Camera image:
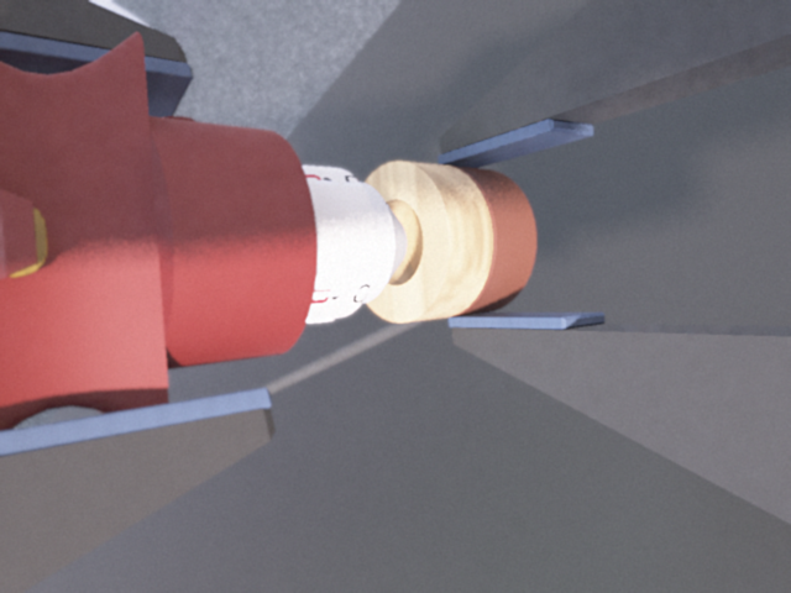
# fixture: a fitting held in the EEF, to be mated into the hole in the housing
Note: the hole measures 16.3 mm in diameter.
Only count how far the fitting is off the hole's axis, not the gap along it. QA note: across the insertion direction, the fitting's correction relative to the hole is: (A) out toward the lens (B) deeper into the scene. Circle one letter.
B
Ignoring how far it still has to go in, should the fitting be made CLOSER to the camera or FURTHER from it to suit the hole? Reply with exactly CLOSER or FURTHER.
FURTHER
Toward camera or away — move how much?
24.0 mm away from the camera.
